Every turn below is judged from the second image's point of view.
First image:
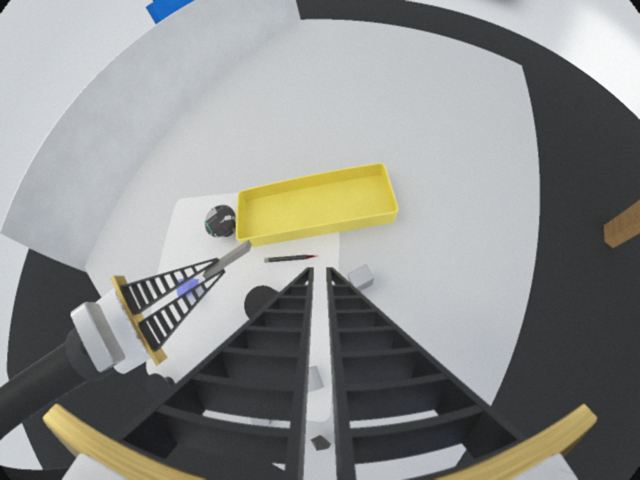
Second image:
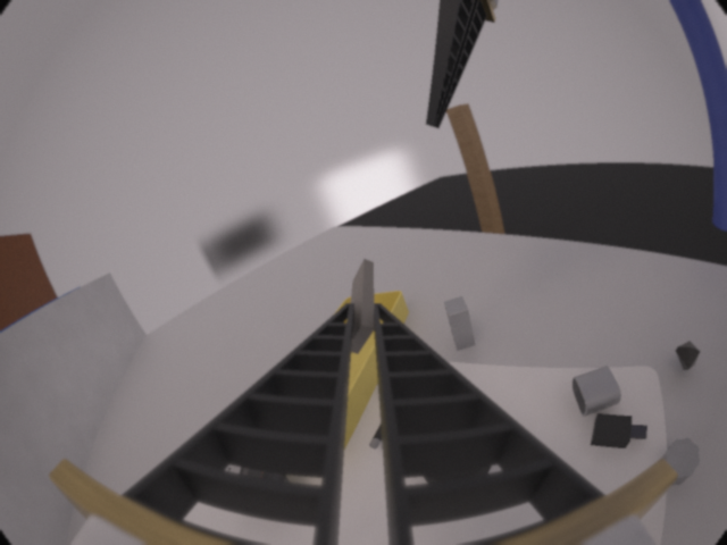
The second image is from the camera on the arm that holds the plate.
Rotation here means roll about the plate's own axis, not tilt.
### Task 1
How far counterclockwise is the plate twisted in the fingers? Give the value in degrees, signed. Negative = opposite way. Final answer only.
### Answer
-24
